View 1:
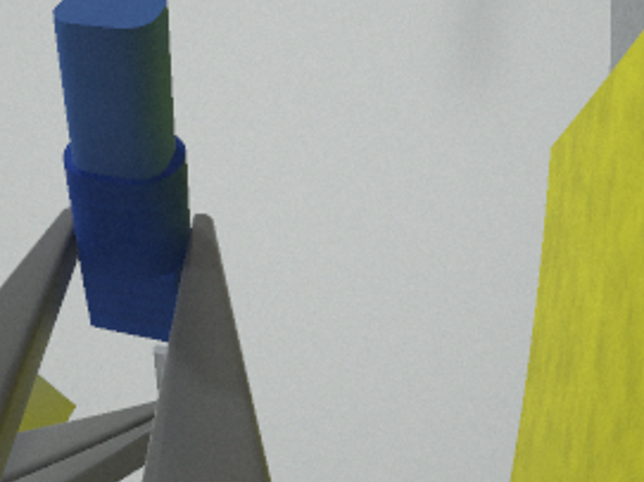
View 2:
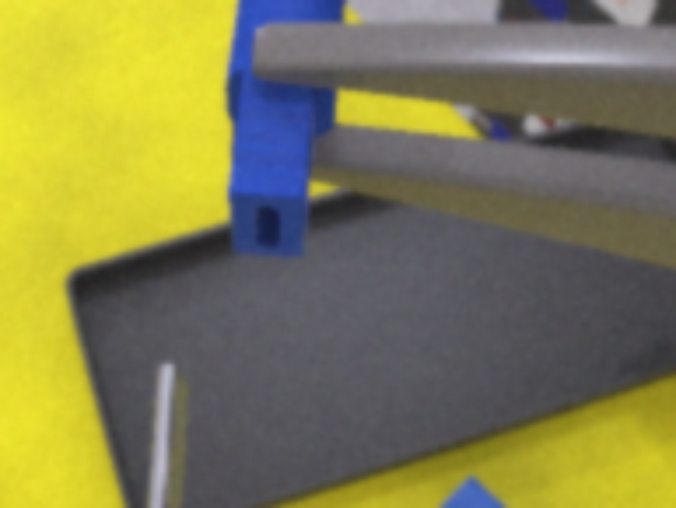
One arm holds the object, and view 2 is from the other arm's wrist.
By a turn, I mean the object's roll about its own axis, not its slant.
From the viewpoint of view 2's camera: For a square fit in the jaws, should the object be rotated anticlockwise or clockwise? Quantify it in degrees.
Clockwise, 10°
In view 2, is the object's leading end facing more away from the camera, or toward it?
Toward
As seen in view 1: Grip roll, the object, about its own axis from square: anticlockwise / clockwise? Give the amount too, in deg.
Clockwise, 10°
